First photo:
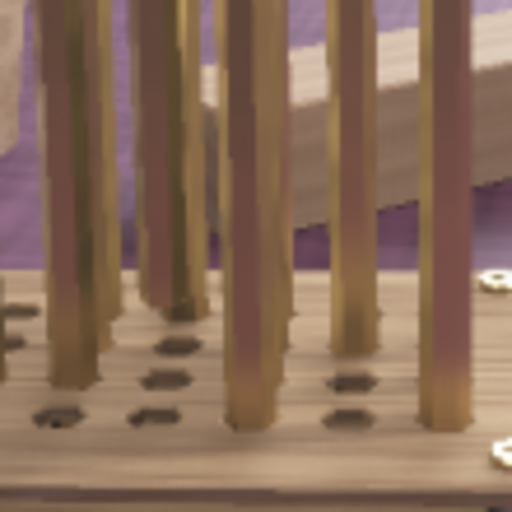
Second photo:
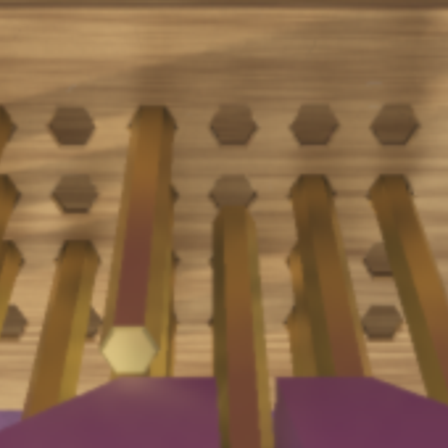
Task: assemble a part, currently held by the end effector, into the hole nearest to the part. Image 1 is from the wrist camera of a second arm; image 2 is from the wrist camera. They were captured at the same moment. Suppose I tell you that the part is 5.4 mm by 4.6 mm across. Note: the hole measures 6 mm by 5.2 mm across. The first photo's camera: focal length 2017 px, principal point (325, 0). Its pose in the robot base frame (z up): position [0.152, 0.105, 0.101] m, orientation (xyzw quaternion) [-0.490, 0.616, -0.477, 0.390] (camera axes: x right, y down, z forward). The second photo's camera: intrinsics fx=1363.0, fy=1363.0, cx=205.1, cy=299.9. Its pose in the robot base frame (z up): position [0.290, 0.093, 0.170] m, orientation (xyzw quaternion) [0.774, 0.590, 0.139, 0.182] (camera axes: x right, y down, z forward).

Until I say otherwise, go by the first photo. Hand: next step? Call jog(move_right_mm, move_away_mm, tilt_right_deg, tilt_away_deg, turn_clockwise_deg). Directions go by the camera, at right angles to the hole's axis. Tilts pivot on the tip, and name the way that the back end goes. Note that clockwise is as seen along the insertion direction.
jog(0.0, 0.1, 0, 0, 0)
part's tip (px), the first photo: (163, 301)
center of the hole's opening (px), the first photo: (166, 379)
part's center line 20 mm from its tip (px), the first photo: (157, 124)
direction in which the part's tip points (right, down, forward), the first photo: [0.01, 0.97, 0.24]
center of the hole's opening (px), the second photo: (232, 195)
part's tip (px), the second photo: (233, 222)
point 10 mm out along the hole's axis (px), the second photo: (234, 226)
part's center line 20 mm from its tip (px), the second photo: (237, 295)
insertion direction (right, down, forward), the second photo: [0.00, -0.45, 0.89]
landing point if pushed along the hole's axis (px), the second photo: (232, 194)
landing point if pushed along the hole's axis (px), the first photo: (166, 379)
